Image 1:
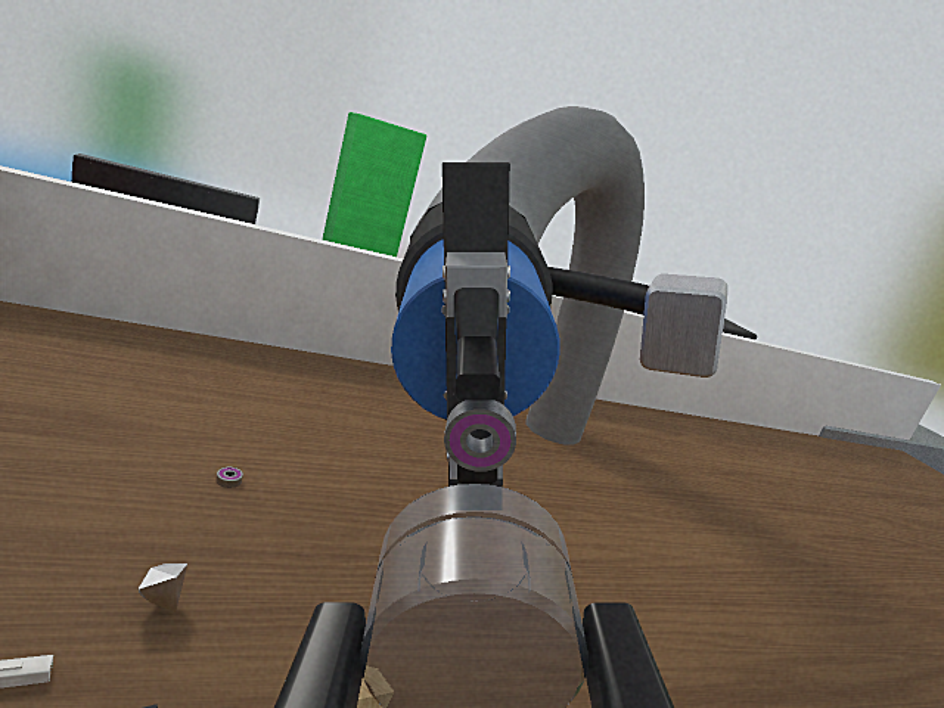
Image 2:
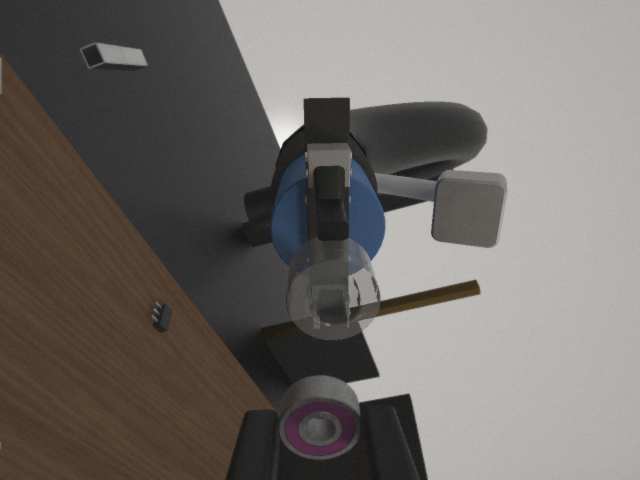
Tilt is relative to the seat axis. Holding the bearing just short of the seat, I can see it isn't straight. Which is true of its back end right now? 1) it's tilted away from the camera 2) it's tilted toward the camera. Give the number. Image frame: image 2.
2
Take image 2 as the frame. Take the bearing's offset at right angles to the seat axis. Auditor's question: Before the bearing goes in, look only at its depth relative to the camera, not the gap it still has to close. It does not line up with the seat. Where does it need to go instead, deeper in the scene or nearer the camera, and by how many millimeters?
Deeper in the scene, 1.8 mm
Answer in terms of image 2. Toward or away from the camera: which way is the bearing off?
Toward the camera
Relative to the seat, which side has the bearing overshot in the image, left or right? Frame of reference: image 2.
Left
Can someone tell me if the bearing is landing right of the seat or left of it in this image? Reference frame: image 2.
It's landing left of it.
